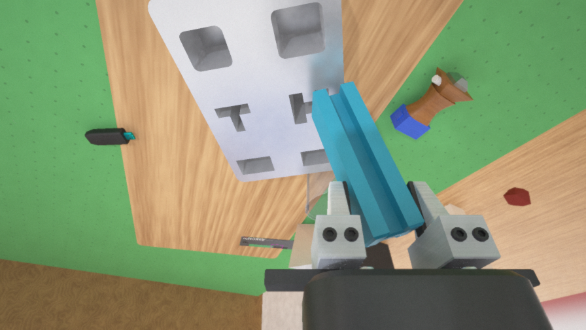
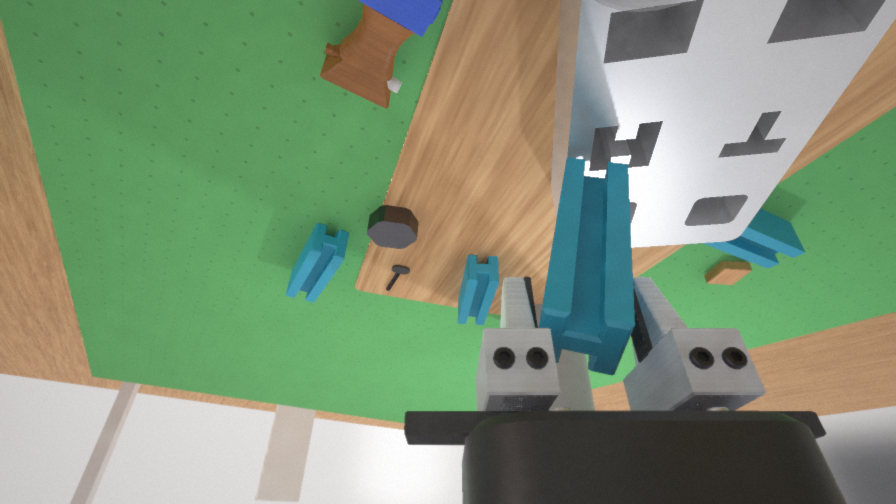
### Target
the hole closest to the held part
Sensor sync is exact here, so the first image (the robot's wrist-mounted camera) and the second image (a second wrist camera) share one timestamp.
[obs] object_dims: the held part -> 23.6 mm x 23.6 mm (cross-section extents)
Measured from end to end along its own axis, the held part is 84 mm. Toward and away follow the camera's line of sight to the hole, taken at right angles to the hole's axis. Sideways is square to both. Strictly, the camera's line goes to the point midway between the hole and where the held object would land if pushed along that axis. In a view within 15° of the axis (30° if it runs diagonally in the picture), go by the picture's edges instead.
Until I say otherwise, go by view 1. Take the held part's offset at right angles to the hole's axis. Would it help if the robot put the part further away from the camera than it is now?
Yes
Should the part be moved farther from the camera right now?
Yes
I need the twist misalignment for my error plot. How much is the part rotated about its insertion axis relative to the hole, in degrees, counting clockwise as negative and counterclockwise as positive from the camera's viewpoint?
-5°
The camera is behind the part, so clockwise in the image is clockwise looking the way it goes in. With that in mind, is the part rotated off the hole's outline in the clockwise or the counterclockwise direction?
It's rotated off in the clockwise direction.
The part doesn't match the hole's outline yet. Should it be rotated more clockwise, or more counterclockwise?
It should be rotated more counterclockwise.
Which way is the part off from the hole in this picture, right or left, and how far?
Right, 12.8 mm
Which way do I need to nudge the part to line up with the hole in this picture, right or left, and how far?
Left, 12.8 mm
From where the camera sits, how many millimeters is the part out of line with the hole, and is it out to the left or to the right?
12.8 mm, to the right
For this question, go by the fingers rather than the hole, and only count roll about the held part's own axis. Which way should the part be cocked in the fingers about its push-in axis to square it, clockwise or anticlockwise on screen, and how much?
clockwise, 2°
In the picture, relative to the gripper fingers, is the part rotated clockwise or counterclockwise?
It's rotated counterclockwise.
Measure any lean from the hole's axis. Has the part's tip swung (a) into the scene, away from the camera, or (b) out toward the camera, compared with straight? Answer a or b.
b
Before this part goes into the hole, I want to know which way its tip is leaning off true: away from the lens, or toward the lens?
Toward the lens
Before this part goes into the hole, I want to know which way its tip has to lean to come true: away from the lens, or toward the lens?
Away from the lens
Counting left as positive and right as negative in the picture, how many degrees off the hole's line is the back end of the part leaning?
-11°
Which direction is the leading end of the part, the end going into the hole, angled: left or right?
left
